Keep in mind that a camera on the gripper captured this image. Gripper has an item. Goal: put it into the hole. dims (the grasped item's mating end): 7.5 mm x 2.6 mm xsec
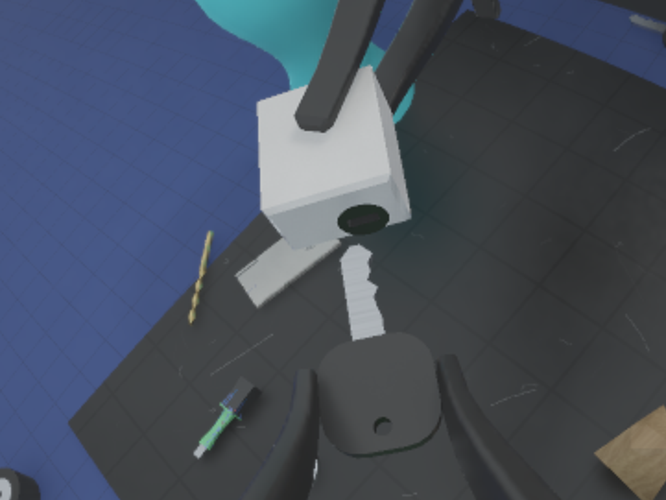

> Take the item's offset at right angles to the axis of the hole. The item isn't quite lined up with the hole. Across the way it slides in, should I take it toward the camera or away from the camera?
away
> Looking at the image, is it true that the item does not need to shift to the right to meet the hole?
No
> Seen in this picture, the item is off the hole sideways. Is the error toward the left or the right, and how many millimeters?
Toward the left, 2.8 mm
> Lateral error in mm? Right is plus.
-2.8 mm
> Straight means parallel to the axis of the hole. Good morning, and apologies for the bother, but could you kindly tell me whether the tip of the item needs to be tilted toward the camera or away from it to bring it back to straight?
Away
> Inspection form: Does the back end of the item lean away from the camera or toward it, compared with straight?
The back end leans 2° away from the camera.
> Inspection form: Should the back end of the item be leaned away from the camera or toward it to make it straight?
The back end should be leaned 2° toward the camera.
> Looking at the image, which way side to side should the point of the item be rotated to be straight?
Right
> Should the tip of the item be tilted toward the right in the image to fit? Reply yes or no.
yes
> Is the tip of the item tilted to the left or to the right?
The tip is tilted to the left.
